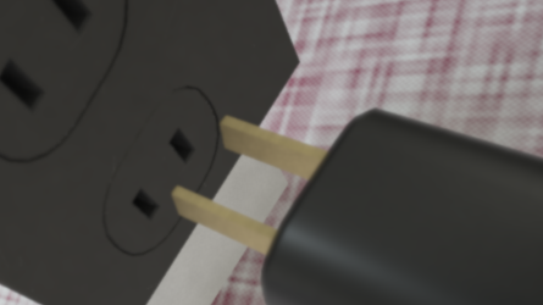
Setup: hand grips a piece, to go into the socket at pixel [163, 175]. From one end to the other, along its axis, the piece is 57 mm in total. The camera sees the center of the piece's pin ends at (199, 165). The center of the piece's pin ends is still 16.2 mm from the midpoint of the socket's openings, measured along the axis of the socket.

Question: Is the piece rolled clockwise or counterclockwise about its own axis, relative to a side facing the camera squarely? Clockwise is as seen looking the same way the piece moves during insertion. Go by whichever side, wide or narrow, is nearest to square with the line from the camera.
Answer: clockwise
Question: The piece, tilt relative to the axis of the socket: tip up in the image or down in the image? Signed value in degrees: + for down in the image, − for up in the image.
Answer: -1.8
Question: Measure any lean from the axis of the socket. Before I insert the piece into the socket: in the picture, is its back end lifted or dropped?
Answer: Dropped
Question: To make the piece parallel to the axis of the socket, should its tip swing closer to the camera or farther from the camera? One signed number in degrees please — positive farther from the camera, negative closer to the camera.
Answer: 10.0
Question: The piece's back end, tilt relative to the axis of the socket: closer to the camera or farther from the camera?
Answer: farther
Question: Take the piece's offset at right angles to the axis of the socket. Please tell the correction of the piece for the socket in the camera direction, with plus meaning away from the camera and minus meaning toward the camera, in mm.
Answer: +15 mm
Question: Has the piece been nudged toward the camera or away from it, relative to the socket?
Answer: Toward it
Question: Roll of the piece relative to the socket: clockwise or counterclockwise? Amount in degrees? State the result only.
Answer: clockwise, 8.3 degrees
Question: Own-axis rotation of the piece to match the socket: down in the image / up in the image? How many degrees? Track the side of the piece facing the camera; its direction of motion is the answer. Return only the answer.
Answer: down, 8.3 degrees
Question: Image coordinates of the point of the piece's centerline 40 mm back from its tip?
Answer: (502, 289)
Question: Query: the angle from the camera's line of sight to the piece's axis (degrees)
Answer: 67.4 degrees
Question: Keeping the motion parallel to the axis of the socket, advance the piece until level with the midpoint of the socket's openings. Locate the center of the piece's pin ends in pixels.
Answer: (121, 137)
